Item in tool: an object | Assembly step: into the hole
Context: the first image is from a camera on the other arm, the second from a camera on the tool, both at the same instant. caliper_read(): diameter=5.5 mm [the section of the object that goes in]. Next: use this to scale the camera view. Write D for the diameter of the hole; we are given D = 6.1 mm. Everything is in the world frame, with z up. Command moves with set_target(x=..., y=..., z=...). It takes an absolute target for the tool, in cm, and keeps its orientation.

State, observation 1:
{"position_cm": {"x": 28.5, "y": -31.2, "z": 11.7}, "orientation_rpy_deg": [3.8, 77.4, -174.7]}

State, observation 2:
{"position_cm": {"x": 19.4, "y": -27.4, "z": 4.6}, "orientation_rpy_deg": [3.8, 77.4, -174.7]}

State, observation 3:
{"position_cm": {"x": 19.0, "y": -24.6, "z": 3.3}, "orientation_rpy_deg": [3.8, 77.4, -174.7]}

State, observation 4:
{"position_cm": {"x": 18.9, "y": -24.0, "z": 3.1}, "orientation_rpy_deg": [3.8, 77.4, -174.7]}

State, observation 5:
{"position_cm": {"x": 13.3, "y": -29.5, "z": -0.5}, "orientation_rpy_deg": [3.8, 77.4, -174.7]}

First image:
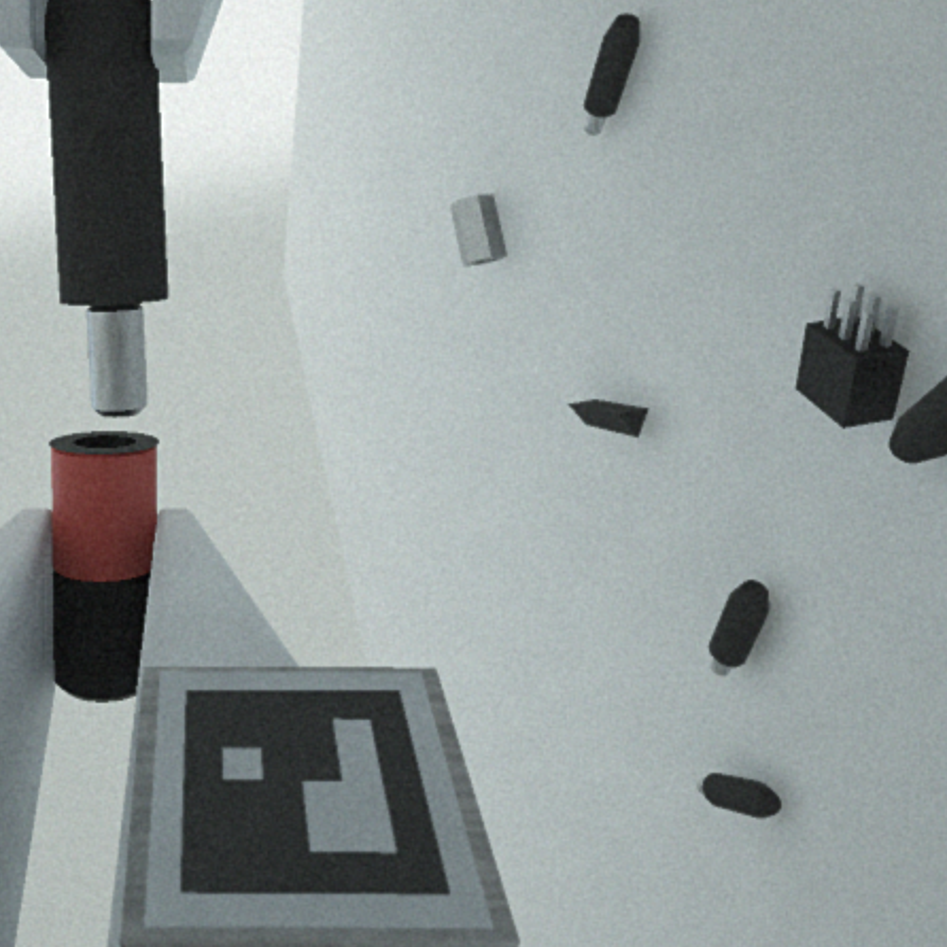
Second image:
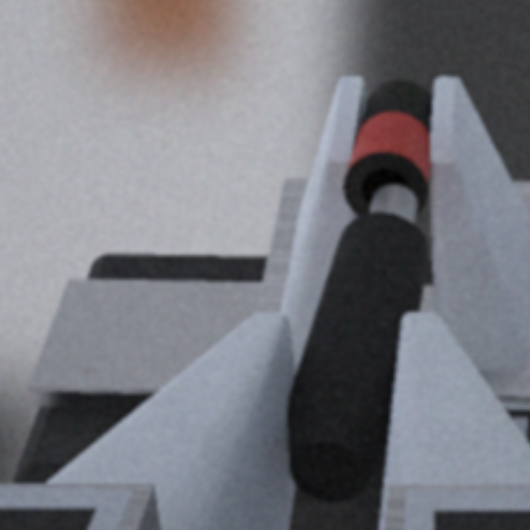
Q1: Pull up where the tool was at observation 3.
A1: {"x": 19.0, "y": -24.6, "z": 3.3}
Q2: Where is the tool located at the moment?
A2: {"x": 13.3, "y": -29.5, "z": -0.5}
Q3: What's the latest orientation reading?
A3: [3.8, 77.4, -174.7]
